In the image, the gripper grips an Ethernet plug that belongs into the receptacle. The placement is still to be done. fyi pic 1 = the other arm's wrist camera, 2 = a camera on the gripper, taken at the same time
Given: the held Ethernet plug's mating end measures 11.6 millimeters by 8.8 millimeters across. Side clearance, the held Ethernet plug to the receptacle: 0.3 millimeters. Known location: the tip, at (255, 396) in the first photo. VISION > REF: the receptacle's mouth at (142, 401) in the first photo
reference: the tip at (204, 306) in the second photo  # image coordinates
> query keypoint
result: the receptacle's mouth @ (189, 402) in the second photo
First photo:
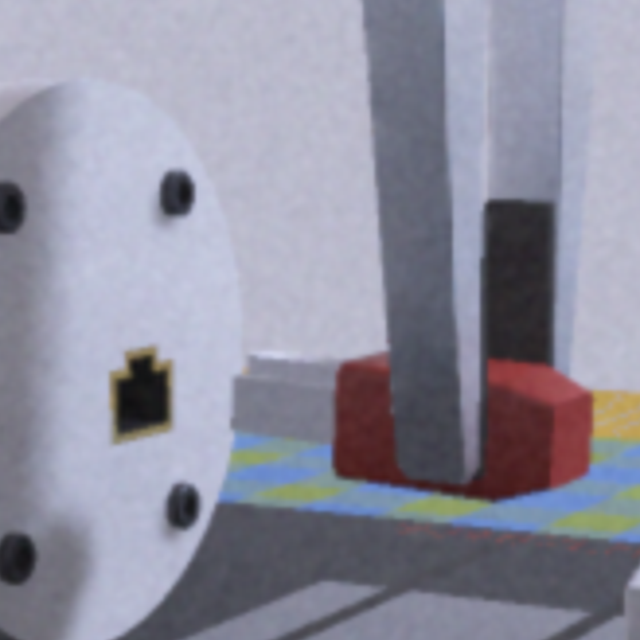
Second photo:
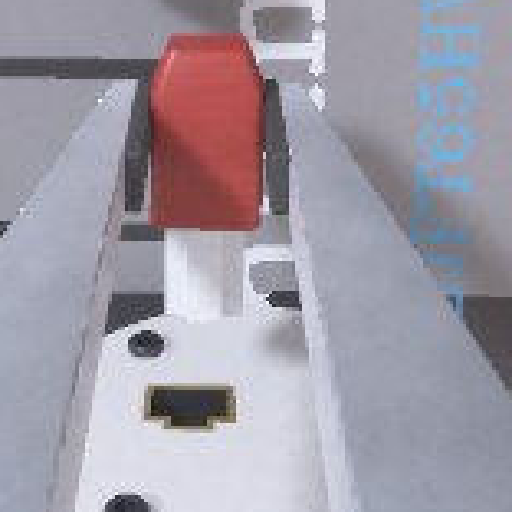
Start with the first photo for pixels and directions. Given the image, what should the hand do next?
Swing the Ethernet plug's back end 3 degrees toward the top of the picture, pivoting on its tip. Shift the Ethernet plug 1.6 mm toward the bottom of the picture and 2.4 mm to the far side. Then push it straight in.
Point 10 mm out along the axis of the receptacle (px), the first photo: (208, 406)
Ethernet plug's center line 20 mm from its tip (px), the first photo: (402, 416)
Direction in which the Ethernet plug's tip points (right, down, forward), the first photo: [-0.83, -0.12, 0.55]
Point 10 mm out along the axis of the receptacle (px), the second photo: (190, 346)
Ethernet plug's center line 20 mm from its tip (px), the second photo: (206, 181)
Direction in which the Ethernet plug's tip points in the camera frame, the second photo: [-0.02, 0.98, 0.19]
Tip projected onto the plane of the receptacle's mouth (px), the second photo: (203, 410)
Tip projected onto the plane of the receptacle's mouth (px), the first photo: (132, 388)
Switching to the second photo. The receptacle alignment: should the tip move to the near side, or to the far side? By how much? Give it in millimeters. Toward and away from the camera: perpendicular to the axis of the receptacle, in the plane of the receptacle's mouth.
2.0 mm to the far side
